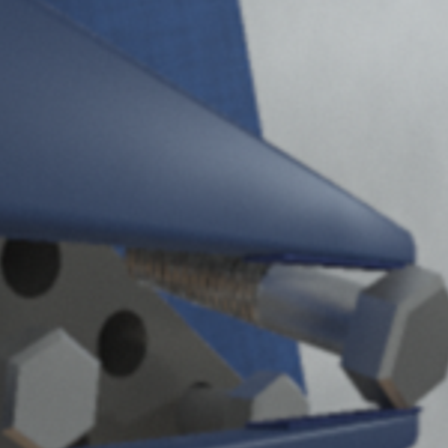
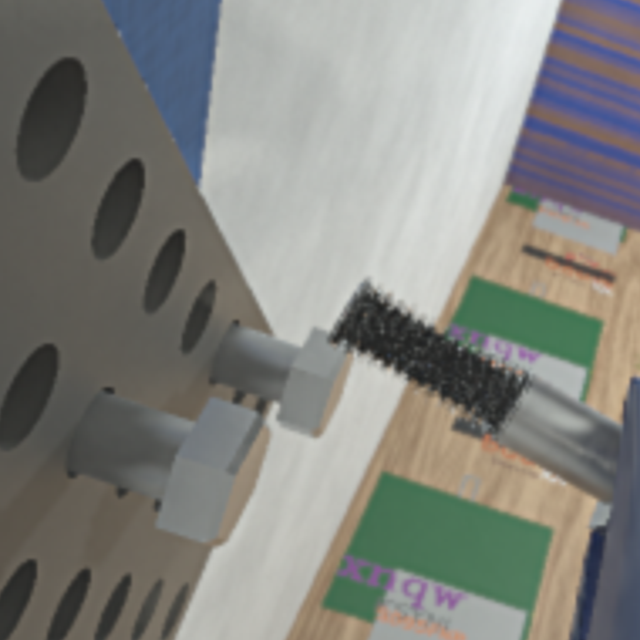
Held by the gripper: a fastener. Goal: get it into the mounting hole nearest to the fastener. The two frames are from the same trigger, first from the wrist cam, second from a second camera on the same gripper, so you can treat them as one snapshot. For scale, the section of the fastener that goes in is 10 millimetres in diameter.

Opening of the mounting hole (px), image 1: (31, 260)
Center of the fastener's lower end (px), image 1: (148, 248)
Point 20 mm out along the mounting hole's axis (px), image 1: (134, 269)
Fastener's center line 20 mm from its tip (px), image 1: (259, 287)
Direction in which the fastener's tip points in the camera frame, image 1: [-0.85, -0.29, 0.44]
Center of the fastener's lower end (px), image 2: (346, 310)
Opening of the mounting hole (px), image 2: (165, 271)
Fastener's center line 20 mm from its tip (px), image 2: (487, 391)
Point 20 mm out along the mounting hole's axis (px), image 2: (322, 326)
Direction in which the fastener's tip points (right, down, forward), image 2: [-0.85, -0.51, -0.11]
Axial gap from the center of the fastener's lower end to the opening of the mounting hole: 22.2 mm
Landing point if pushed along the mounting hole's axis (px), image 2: (171, 249)
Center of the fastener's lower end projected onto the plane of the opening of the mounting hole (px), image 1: (33, 240)

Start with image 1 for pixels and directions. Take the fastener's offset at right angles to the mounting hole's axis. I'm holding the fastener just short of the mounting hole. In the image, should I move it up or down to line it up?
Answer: down

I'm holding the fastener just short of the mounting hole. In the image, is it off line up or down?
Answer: up

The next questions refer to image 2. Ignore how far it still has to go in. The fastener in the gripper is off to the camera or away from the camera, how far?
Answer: To the camera, 0.9 mm.

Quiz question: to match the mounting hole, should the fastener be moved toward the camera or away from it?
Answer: Away from it
